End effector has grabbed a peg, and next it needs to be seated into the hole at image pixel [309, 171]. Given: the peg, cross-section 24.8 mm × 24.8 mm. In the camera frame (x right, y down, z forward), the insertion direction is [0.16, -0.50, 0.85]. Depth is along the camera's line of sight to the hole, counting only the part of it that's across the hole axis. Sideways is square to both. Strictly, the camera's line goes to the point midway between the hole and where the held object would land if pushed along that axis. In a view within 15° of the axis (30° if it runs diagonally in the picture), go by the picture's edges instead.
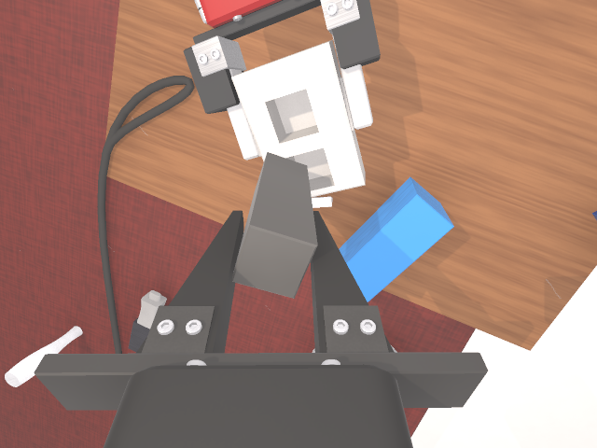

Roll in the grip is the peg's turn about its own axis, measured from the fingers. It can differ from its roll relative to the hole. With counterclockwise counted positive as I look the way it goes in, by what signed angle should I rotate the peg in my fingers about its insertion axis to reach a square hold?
19°

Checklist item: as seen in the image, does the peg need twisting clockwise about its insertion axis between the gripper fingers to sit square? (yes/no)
No

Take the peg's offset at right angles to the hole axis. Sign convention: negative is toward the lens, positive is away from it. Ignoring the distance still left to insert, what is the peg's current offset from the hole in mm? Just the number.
7

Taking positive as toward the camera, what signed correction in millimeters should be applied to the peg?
+7 mm

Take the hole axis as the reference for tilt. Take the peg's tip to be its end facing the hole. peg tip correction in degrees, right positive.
8

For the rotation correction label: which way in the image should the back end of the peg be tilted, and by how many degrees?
Left, 8°

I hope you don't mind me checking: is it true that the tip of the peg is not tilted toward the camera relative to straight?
Yes

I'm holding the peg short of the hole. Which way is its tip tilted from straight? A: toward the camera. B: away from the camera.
B

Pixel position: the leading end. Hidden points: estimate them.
(280, 177)

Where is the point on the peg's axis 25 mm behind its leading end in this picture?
(279, 192)

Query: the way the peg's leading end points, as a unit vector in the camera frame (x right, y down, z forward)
[-0.02, -0.45, 0.89]

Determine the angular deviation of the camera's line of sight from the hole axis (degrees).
23 degrees

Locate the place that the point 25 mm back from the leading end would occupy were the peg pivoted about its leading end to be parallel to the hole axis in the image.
(271, 195)

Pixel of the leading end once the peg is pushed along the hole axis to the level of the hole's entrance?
(284, 171)
